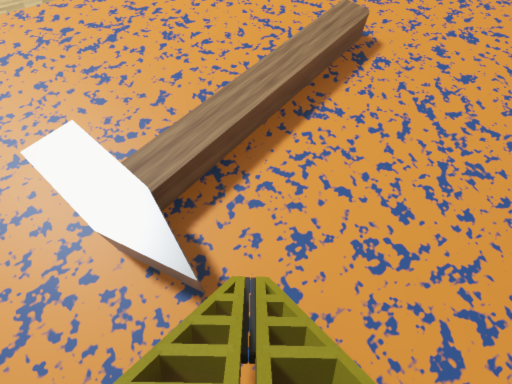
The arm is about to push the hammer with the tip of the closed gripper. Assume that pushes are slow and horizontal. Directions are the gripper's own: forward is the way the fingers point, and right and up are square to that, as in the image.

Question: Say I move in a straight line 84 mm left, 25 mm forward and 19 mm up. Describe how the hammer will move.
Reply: It slides, and turns clockwise by about 50° (seen from above).

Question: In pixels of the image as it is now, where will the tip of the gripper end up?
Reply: [56, 202]

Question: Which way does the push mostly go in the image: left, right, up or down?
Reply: left

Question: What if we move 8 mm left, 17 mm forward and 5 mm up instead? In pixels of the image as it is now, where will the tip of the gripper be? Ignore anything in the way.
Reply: [233, 243]

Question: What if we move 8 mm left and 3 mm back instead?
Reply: [227, 285]

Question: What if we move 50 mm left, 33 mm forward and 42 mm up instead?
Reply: [136, 148]
